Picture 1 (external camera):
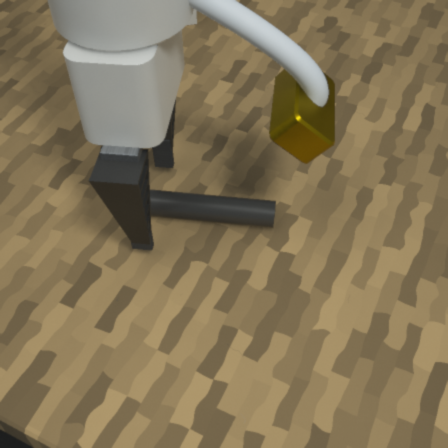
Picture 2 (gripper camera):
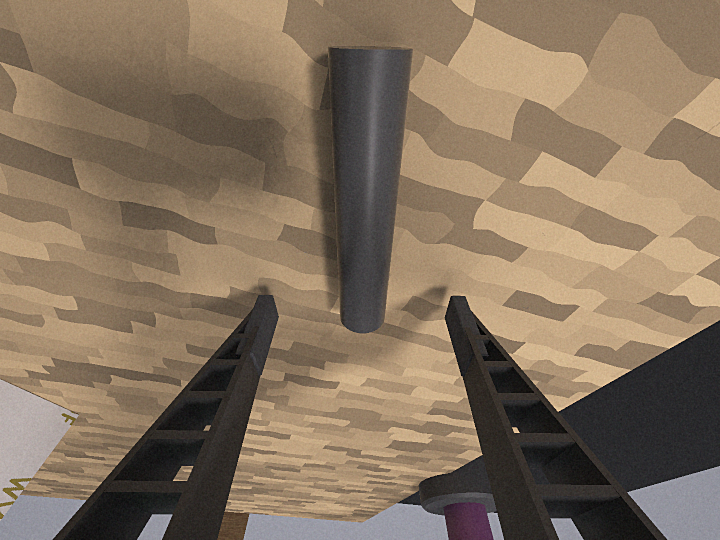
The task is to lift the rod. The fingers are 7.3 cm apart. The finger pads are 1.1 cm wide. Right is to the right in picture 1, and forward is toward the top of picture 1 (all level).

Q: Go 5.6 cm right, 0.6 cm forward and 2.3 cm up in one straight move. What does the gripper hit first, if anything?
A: Nothing
